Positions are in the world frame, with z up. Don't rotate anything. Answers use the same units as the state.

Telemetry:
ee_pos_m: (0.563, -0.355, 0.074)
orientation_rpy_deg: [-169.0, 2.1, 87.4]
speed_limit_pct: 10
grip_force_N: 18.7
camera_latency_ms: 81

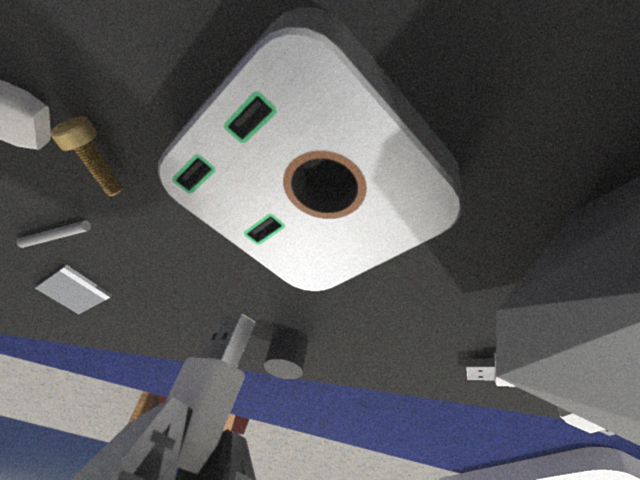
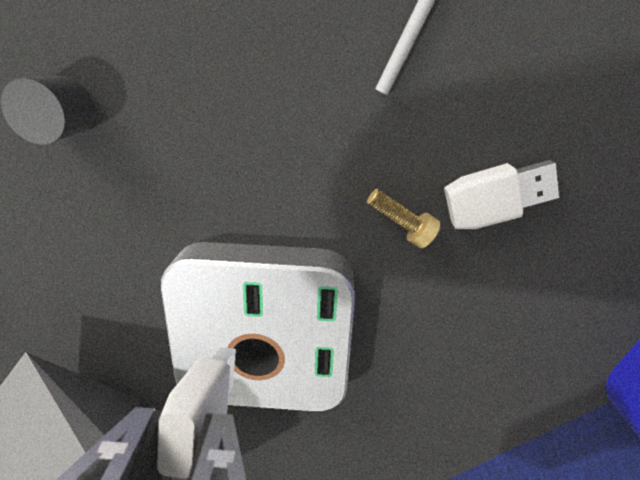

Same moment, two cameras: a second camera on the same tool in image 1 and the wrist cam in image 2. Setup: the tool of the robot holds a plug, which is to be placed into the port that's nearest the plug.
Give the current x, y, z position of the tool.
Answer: (0.563, -0.355, 0.074)

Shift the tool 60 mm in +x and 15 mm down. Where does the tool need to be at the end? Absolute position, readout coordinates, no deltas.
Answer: (0.623, -0.355, 0.059)
